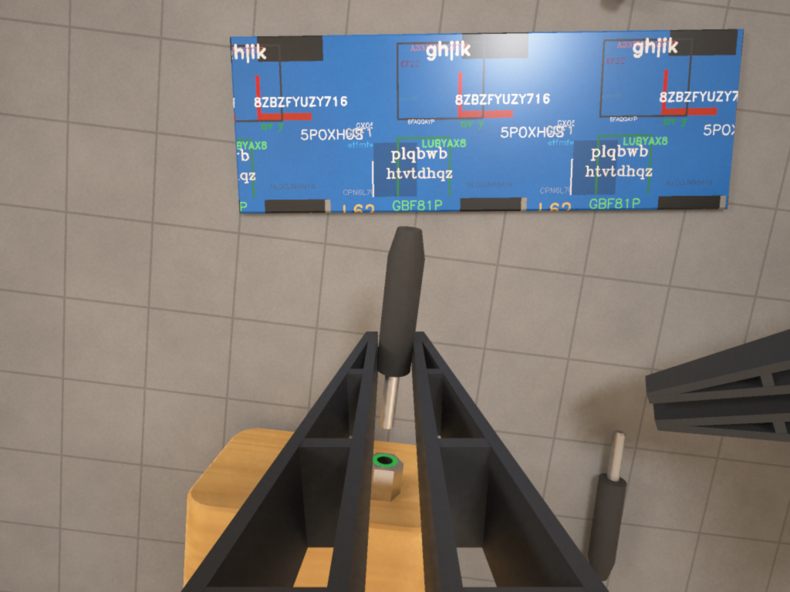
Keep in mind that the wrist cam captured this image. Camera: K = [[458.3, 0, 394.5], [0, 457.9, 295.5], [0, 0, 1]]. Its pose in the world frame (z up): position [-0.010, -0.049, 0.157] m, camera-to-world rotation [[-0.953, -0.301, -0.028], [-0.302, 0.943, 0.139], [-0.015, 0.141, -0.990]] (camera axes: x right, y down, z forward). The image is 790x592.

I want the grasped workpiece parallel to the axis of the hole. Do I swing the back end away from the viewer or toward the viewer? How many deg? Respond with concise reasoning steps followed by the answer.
If it were straight, the grasped workpiece would be seen about 66° from end-on
It's seen about 55° from end-on
Its back end leans 66 - 55 = 11° toward the viewer, so its tip points away from the viewer
So: away, 11°
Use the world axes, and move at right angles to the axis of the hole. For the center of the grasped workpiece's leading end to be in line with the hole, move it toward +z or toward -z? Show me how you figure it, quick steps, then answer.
Move to the right ≈ 0.6 mm, along [-0.98, -0.20, 0.01]
Move away from the viewer ≈ 2.2 mm, along [-0.01, 0.00, -1.00]
z: 0.6 × 0.01 + 2.2 × -1.0 = -2.2 mm
So: -z
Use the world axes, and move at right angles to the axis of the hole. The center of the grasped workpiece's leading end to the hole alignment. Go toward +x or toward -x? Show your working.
Move to the right ≈ 0.6 mm, along [-0.98, -0.20, 0.01]
Move away from the viewer ≈ 2.2 mm, along [-0.01, 0.00, -1.00]
x: 0.6 × -0.98 + 2.2 × -0.01 = -0.6 mm
So: -x
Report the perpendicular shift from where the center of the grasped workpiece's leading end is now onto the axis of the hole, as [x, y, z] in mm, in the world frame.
[-0.6, -0.1, -2.2]
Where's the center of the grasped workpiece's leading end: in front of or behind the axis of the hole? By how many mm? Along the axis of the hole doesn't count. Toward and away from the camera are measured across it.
in front, 2.2 mm
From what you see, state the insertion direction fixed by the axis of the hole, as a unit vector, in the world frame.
[-0.20, 0.98, 0.00]
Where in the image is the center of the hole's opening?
x=384, y=460
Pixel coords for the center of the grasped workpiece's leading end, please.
x=386, y=426
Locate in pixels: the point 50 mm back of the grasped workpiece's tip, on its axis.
x=407, y=250
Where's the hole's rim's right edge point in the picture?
x=392, y=461
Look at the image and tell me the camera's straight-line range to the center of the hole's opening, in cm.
13.9 cm
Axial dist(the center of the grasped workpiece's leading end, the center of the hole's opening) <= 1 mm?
no
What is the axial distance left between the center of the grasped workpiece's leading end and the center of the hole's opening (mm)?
11.2 mm
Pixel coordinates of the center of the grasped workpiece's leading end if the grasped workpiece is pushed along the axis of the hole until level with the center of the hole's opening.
x=382, y=464
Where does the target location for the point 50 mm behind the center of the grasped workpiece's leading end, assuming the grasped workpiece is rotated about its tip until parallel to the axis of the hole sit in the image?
x=406, y=245
